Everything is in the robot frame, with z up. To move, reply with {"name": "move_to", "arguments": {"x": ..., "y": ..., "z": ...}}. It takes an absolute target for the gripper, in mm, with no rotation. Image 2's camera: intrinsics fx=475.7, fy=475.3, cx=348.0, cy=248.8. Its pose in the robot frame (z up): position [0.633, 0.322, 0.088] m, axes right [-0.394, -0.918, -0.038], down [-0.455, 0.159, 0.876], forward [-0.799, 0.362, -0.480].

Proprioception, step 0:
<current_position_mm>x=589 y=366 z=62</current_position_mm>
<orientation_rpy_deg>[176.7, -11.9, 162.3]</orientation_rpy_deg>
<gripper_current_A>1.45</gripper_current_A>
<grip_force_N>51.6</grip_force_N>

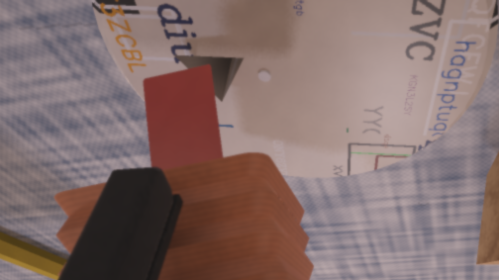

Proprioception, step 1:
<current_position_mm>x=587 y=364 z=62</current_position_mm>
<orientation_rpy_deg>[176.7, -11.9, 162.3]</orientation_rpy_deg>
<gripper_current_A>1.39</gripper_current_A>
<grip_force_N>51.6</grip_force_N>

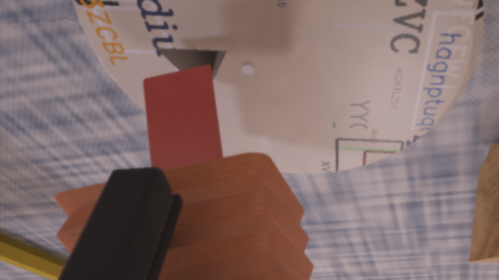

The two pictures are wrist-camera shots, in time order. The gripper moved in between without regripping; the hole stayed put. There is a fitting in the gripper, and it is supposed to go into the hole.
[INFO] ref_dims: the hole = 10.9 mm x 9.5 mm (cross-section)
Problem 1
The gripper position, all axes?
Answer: x=587 y=364 z=62

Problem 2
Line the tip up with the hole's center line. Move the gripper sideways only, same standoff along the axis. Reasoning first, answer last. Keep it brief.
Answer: Now at x=587 y=364 z=62
Move by x=-2 y=1 z=0
x: 587 - 2 = 585
y: 364 + 1 = 365
z: 62 + 0 = 62
So: {"name": "move_to", "arguments": {"x": 585, "y": 365, "z": 62}}

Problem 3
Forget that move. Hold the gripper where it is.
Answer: {"name": "move_to", "arguments": {"x": 587, "y": 364, "z": 62}}

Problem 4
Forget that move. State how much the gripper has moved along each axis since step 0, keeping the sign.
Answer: x=-2 y=-2 z=0
